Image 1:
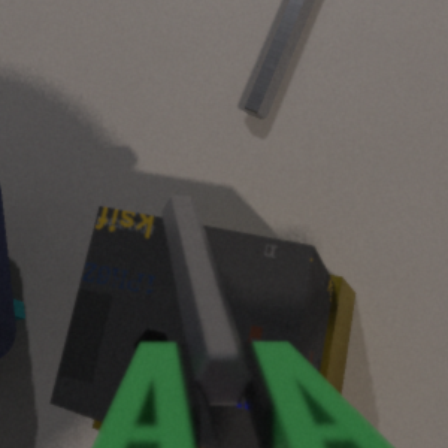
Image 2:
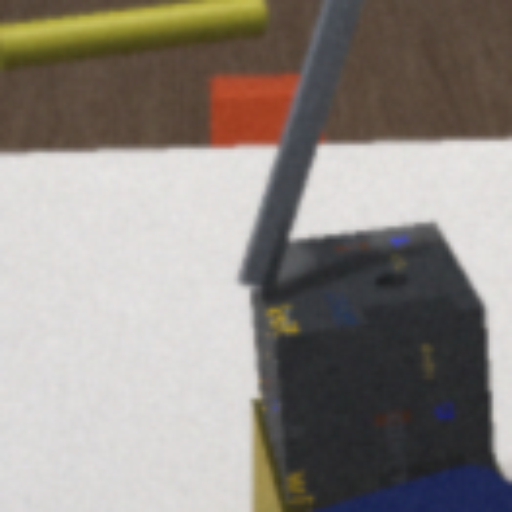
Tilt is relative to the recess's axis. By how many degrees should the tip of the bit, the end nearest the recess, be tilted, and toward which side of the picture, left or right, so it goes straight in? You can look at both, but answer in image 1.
14° to the right
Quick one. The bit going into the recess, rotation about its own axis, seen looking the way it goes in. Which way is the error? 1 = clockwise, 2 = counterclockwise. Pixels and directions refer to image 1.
2
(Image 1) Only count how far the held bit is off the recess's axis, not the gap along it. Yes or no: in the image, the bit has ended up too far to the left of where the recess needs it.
No
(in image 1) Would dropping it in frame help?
Yes
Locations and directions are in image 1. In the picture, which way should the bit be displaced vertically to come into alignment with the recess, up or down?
Down
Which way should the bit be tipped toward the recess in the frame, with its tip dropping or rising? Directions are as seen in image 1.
dropping
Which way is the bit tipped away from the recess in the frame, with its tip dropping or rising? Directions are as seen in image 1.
rising
